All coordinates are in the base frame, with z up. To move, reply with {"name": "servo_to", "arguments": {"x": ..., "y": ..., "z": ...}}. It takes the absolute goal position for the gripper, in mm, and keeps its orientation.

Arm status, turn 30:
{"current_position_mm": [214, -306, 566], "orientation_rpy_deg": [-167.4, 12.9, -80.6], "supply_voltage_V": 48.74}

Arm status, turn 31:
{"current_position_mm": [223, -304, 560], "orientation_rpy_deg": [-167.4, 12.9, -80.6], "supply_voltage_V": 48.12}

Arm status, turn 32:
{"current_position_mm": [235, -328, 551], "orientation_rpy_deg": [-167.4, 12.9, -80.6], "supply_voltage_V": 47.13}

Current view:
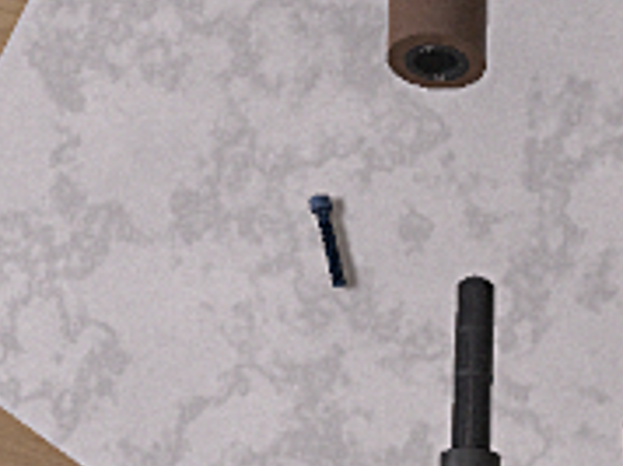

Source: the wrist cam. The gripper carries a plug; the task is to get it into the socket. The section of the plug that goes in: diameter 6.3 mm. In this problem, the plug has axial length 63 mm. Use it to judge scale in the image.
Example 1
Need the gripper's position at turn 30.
[214, -306, 566]
